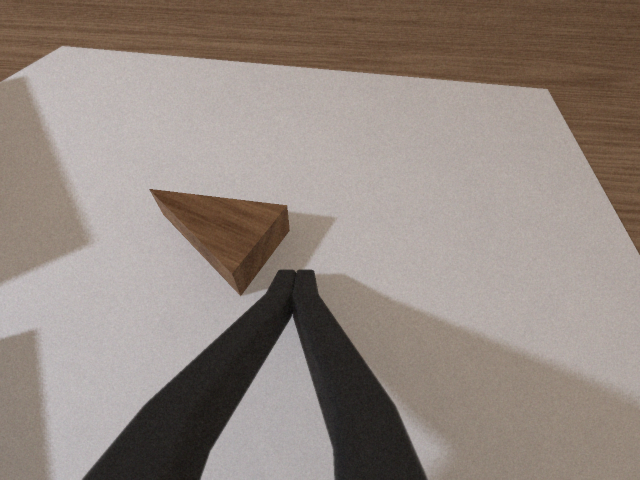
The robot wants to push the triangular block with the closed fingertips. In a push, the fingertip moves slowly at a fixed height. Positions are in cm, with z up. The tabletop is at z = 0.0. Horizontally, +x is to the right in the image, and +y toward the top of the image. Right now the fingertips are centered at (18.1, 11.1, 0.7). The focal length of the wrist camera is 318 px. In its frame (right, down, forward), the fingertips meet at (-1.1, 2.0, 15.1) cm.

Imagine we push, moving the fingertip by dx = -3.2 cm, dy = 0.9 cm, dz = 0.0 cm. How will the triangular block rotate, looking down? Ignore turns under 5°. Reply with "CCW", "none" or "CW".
CW
